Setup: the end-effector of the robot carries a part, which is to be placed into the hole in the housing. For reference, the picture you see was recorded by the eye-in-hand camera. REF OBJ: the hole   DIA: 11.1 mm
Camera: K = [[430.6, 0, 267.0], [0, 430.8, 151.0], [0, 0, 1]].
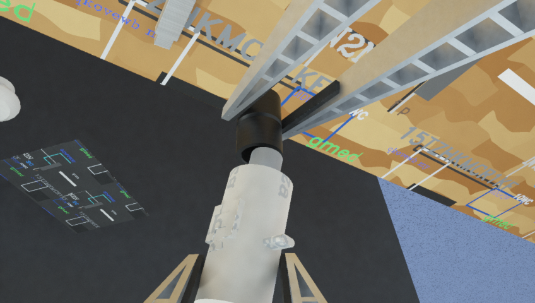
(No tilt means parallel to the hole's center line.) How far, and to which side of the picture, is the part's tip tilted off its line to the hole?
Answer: 12° to the right
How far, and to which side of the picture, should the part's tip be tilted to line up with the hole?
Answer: 12° to the left
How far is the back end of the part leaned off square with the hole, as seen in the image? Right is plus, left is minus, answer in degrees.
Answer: -12°
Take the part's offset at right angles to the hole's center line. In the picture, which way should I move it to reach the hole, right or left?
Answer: left
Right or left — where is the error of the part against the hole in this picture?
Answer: Right
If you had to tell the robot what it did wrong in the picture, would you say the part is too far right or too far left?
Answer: I'd say it's too far right.
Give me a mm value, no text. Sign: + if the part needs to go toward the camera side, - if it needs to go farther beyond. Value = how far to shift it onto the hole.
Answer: -2.5
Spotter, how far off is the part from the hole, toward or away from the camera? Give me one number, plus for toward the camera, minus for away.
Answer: +2.5 mm
